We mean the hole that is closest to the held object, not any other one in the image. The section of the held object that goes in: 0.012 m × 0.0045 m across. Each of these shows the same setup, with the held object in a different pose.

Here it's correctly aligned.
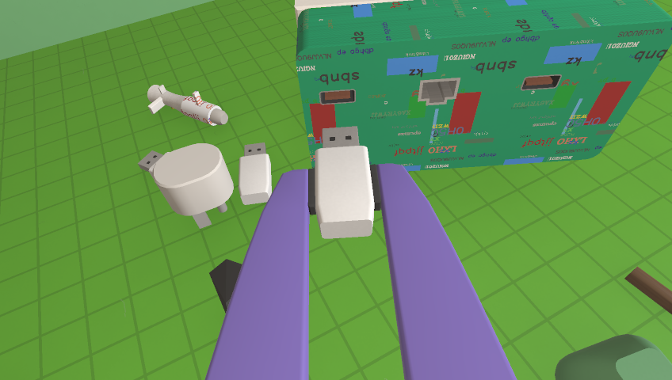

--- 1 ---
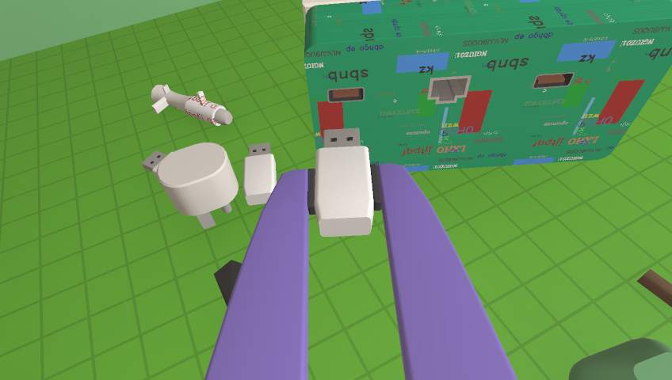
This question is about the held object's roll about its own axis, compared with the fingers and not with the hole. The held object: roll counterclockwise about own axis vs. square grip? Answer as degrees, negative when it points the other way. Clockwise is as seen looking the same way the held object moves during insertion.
0.0

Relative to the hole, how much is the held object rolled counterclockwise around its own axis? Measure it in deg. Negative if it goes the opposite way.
0.0

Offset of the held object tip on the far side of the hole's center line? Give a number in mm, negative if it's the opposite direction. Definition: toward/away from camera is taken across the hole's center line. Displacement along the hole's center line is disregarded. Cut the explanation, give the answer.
+2.8

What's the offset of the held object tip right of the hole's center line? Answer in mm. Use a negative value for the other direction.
-2.5
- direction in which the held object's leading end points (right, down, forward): [-0.01, -0.75, 0.67]

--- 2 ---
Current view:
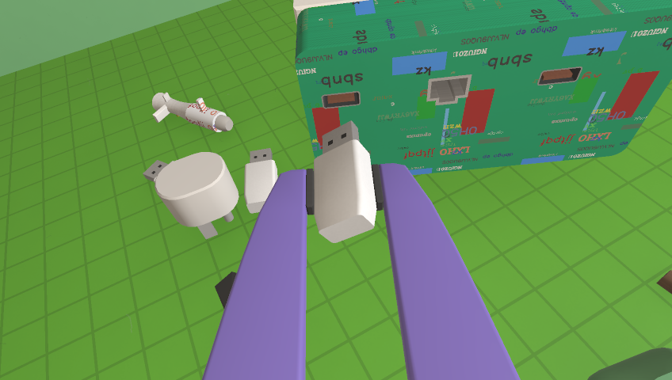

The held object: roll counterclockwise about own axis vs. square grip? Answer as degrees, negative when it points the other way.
+30.2

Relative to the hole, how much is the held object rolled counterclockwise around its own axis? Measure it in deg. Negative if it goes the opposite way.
+27.5

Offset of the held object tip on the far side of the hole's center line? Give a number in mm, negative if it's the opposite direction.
+4.1

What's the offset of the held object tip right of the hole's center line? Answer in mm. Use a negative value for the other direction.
-1.2
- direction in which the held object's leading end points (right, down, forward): [-0.03, -0.78, 0.63]

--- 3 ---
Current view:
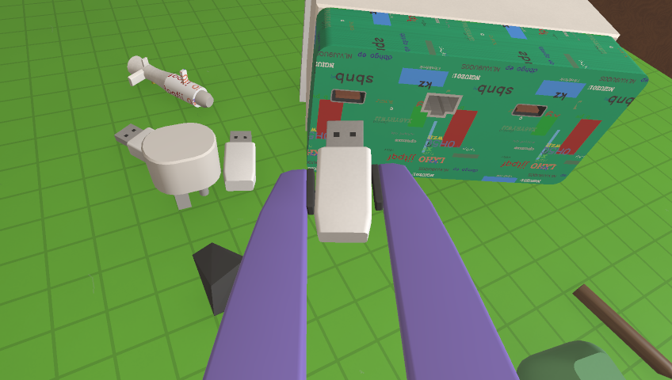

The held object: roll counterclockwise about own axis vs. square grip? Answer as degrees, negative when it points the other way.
+0.5

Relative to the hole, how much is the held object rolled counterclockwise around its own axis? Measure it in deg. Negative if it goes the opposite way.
+10.3

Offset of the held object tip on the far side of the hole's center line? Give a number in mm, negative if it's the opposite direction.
-7.4

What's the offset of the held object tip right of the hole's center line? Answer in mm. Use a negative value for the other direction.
-1.9
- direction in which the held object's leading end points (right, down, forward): [0.03, -0.89, 0.45]

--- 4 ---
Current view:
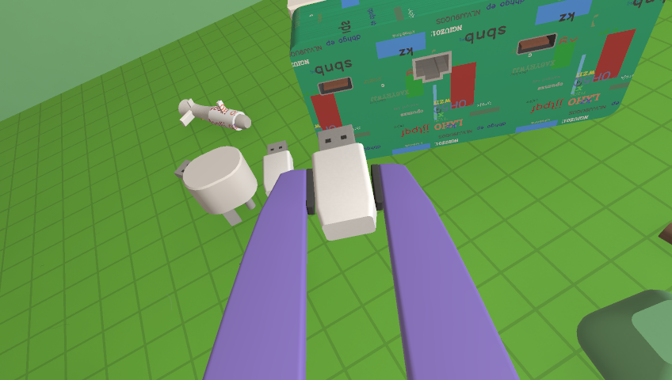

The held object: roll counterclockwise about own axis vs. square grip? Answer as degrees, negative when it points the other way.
+9.0

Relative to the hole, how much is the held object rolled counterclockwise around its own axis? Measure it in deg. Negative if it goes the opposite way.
-0.2

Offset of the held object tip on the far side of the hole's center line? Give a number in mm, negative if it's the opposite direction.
-1.8

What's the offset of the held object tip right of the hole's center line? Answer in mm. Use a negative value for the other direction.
-0.9
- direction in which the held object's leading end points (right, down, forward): [-0.09, -0.77, 0.64]

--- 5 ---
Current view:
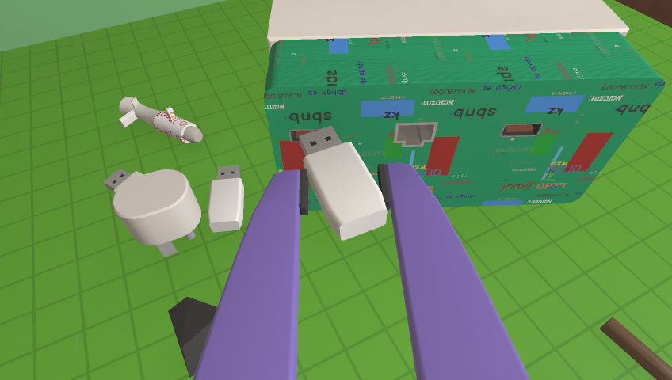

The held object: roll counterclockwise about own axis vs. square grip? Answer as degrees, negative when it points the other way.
+0.5

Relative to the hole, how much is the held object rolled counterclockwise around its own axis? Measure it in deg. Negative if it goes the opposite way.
+3.3

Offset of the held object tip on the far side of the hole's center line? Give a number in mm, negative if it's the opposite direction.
-3.2

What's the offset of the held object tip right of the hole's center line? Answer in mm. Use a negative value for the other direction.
+2.4
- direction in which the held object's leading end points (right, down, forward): [-0.36, -0.72, 0.60]

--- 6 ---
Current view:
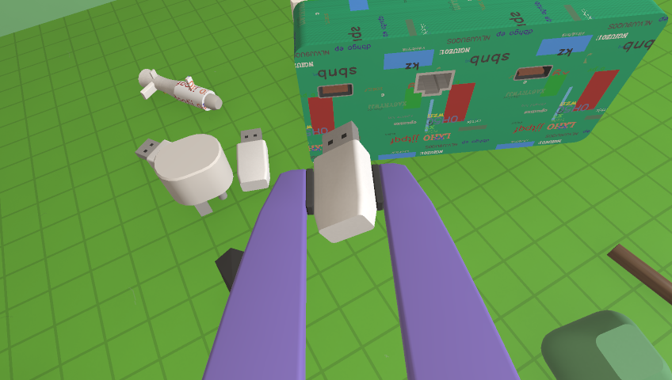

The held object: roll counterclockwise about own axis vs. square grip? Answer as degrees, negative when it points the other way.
+28.9

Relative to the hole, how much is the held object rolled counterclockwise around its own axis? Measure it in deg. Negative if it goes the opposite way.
+28.9

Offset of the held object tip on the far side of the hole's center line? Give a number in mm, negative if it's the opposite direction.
-2.1
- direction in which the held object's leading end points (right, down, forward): [-0.03, -0.78, 0.63]
